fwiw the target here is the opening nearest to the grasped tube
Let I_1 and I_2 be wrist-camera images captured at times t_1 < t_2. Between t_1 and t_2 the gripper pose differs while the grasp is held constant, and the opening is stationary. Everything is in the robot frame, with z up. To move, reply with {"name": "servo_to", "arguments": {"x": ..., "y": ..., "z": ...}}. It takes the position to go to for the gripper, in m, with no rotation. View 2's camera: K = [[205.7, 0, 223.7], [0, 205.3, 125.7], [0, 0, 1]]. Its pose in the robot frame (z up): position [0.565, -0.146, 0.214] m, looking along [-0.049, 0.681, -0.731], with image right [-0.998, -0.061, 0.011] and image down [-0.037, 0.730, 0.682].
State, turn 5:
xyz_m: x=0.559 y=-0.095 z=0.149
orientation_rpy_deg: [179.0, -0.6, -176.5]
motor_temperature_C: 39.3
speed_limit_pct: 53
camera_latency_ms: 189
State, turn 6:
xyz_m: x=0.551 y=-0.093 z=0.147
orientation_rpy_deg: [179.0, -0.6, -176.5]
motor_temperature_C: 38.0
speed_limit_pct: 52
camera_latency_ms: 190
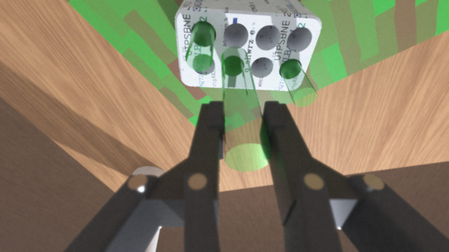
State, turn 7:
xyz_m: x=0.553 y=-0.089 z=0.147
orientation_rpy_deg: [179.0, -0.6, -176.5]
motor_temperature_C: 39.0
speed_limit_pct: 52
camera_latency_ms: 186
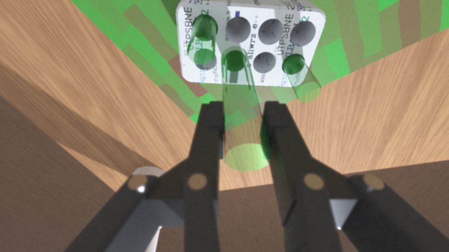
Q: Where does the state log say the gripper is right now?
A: x=0.553 y=-0.089 z=0.147
